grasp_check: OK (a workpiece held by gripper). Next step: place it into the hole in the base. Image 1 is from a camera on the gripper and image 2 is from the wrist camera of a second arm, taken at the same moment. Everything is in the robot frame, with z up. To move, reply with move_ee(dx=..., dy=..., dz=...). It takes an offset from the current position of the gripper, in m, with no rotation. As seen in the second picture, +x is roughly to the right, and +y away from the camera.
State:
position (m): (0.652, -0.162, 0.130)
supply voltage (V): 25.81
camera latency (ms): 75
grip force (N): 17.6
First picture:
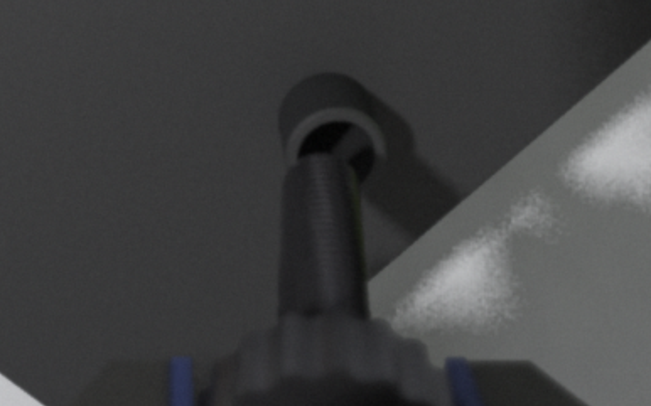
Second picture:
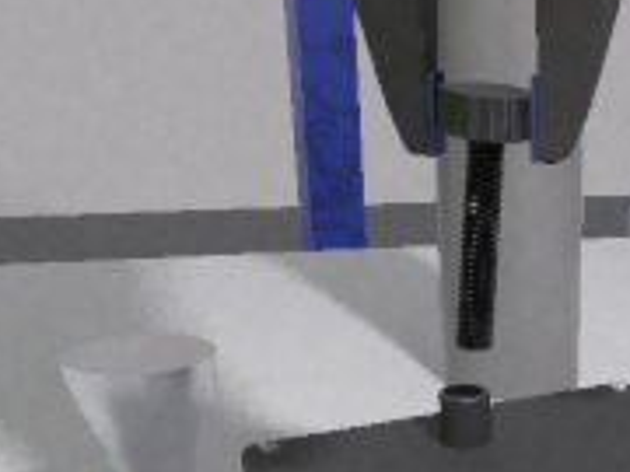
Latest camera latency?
75 ms
